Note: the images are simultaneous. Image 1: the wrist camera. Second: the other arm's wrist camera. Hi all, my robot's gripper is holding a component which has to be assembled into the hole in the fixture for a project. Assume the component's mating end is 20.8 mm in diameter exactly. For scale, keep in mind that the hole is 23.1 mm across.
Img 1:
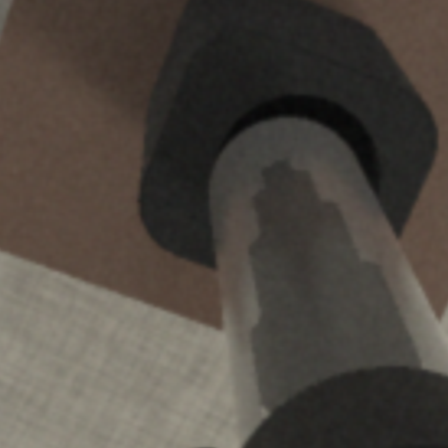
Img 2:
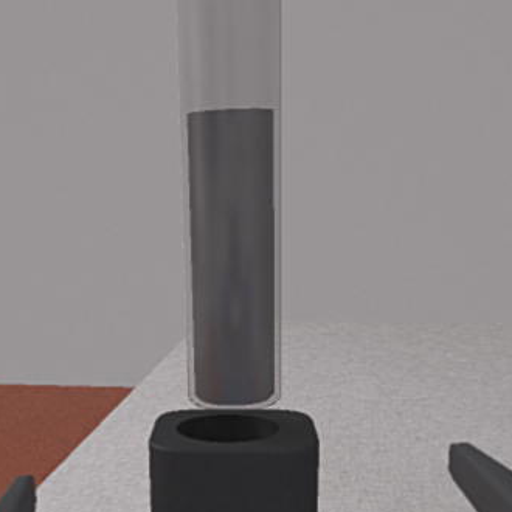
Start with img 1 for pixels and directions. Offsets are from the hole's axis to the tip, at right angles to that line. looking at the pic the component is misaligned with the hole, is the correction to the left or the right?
to the right
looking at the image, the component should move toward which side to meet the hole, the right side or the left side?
the right side
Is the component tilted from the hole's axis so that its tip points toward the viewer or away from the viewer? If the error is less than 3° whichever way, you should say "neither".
neither
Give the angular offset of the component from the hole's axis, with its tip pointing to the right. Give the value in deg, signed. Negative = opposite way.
-1.0
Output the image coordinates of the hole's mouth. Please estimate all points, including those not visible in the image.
(297, 177)
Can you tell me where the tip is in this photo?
(285, 192)
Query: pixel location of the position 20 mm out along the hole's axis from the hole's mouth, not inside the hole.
(308, 217)
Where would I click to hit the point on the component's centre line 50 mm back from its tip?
(323, 316)
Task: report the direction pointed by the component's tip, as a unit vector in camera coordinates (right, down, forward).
[-0.04, -0.36, 0.93]
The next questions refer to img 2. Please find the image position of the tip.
(234, 400)
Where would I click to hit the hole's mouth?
(227, 427)
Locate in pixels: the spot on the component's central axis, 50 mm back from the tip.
(231, 167)
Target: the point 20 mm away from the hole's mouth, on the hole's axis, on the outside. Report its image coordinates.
(227, 339)
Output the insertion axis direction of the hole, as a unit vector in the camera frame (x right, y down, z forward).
[0.02, 0.96, 0.26]
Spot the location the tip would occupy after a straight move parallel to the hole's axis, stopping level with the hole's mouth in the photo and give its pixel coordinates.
(234, 426)
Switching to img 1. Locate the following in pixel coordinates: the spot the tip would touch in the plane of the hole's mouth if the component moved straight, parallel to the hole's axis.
(282, 181)
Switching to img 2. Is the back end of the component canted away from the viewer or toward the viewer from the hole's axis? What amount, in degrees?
Toward, 0.5°
